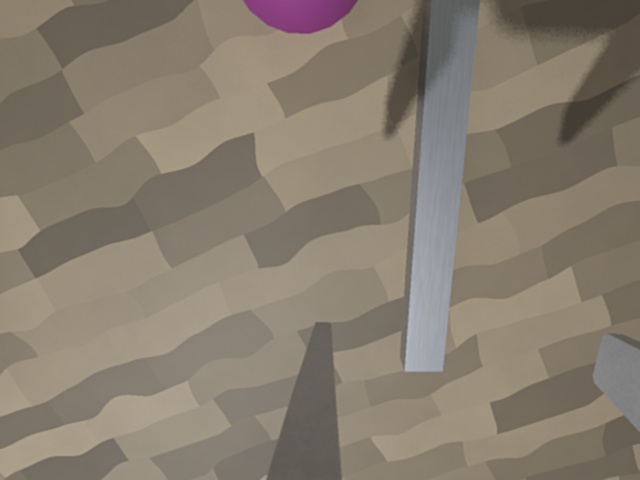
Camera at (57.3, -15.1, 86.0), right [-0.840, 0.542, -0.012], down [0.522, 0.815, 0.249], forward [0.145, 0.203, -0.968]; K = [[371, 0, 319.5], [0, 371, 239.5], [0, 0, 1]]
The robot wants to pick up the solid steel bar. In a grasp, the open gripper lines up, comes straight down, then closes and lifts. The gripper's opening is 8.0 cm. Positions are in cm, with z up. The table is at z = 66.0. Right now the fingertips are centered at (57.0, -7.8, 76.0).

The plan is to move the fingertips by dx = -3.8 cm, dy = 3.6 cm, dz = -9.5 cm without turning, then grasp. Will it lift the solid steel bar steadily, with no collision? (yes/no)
no
